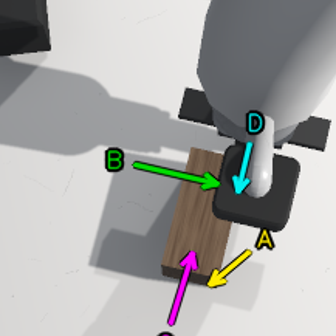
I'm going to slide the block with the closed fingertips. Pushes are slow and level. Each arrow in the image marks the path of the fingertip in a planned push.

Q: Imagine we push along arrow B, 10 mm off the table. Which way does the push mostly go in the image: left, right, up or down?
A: right

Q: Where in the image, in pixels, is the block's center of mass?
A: (203, 218)

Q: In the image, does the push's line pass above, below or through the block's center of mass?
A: Above it

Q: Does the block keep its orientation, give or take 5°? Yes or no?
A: No
